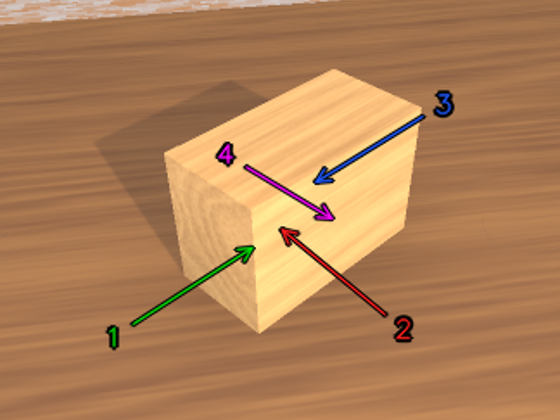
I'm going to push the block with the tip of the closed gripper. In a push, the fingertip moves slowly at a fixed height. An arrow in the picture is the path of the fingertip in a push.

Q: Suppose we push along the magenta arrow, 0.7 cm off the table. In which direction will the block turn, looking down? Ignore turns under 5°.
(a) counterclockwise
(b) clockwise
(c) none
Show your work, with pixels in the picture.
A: The push goes from [246, 167] to [331, 218].
In the picture, it goes mostly right.
The center of mass is at [298, 194]. Projected to the push's height, it's at [298, 234].
The push's line passes above the center of mass.
Pushing right, above the center of mass, turns it clockwise.
Answer: b
